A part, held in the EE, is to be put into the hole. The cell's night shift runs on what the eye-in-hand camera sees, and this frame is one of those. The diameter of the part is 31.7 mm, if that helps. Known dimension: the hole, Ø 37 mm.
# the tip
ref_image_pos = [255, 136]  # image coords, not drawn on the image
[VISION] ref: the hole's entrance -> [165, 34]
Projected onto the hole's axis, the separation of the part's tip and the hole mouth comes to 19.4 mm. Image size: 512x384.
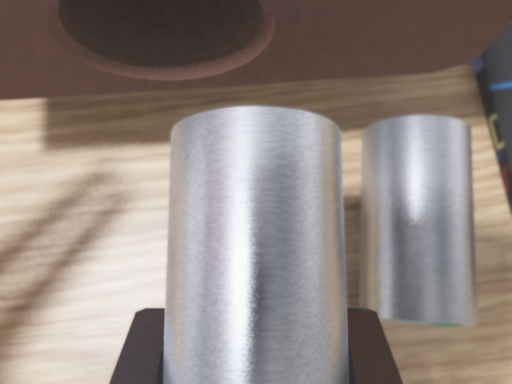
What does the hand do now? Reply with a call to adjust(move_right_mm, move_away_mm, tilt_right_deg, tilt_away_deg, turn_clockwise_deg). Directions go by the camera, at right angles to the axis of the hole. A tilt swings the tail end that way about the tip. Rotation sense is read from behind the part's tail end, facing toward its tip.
adjust(-15.9, -4.1, 4, 0, 0)
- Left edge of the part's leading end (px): [171, 135]
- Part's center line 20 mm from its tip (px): [255, 242]
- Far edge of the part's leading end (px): [251, 158]
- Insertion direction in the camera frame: [-0.07, -0.98, 0.19]
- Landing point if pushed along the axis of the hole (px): [249, 42]
